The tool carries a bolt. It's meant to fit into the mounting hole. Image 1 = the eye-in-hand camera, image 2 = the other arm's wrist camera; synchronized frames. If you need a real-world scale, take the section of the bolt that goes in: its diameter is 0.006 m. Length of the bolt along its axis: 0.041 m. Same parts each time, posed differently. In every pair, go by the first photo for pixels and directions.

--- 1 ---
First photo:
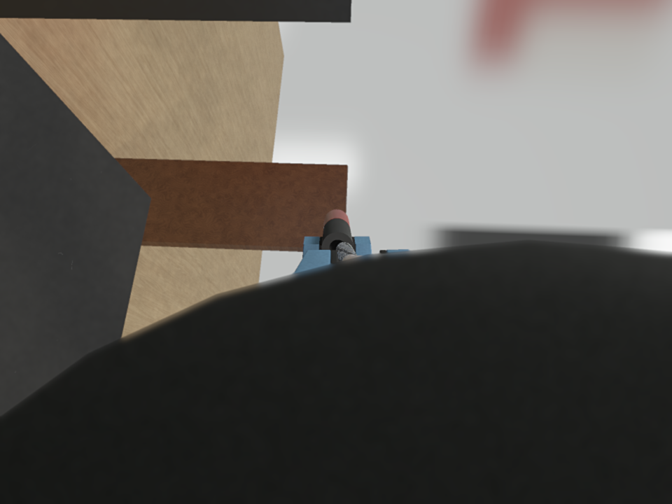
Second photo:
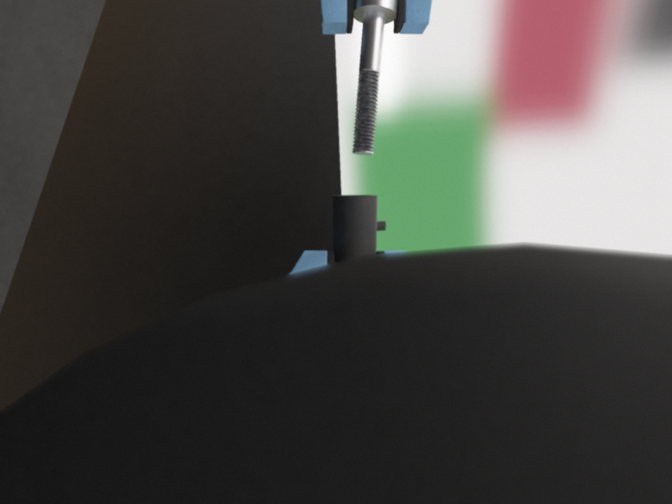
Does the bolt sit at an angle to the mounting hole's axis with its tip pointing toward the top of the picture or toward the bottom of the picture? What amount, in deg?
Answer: down, 4.3°

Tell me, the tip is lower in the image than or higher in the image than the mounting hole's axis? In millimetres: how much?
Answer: higher, 2 mm
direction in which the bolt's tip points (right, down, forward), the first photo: [-0.07, -0.21, 0.98]

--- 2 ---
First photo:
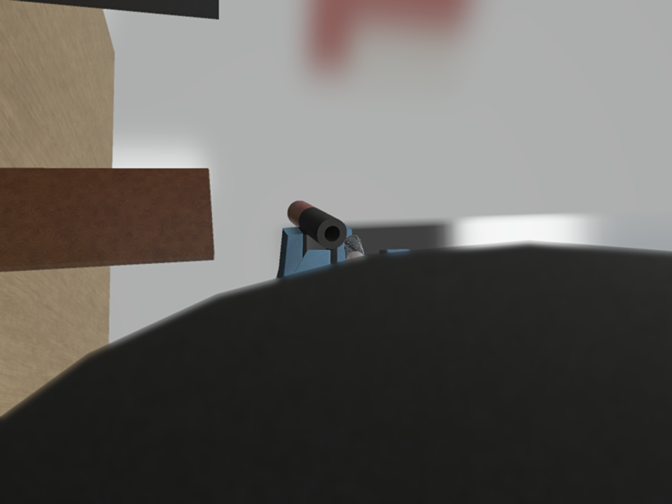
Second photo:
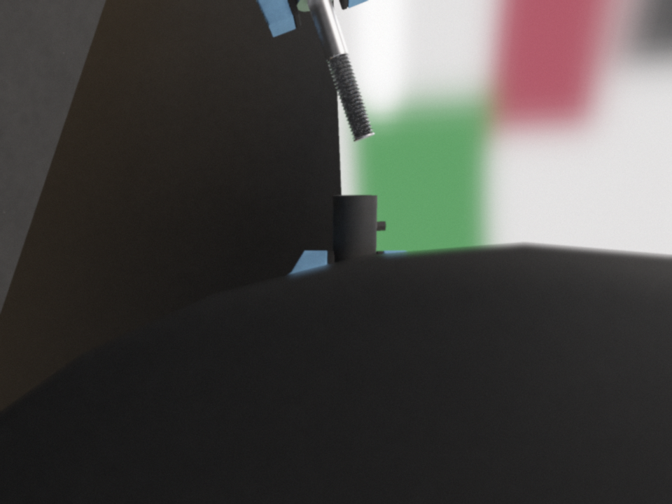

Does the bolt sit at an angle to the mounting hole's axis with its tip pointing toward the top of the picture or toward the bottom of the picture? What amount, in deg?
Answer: up, 0.5°

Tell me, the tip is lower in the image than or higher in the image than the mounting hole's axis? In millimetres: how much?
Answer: 0 mm
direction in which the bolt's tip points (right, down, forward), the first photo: [0.01, -0.28, 0.96]
